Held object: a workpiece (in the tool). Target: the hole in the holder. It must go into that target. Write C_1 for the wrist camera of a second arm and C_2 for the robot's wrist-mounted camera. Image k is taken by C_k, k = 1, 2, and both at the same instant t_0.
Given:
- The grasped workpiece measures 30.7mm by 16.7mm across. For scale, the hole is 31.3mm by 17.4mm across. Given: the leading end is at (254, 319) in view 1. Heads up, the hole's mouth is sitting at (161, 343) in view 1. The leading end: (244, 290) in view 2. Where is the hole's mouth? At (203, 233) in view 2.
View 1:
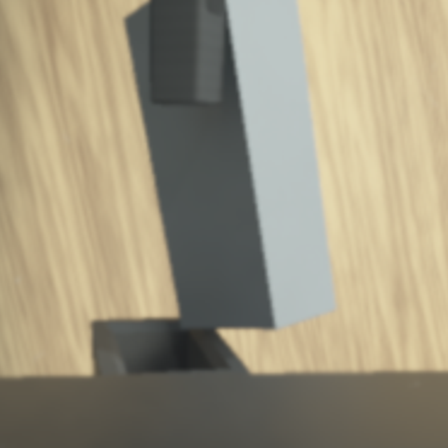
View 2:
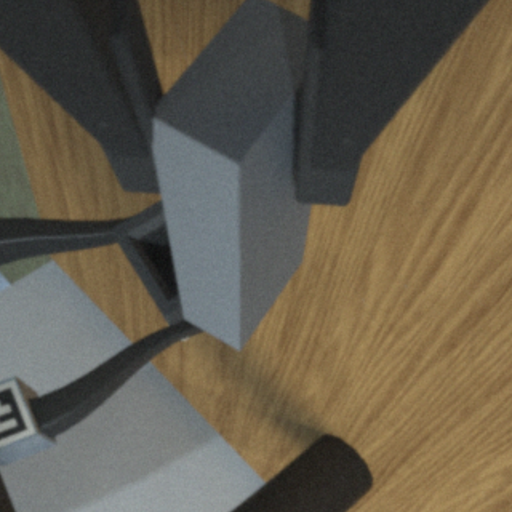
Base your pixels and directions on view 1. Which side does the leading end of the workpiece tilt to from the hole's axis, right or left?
right

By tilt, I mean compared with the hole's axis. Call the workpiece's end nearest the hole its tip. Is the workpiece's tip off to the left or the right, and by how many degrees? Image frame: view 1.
The right, 12°

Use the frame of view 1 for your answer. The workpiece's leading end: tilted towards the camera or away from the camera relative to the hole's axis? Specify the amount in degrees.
7° towards

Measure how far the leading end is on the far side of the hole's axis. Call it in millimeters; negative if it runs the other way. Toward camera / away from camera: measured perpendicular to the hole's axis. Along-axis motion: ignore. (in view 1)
5.1

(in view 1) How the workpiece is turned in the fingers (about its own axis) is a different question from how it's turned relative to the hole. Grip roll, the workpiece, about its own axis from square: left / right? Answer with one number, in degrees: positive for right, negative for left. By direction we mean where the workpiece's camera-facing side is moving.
-28

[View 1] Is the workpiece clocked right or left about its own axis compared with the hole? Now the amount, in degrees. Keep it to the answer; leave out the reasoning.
27° right
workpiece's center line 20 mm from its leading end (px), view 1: (239, 223)
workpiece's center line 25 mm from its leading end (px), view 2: (244, 227)
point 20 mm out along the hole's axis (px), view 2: (193, 197)
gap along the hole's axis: 4.2 mm
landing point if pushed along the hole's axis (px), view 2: (245, 295)
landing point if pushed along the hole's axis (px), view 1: (253, 338)

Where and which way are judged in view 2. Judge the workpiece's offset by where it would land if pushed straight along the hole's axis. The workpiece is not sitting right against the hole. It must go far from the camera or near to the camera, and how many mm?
Far from the camera, by 18.5 mm.
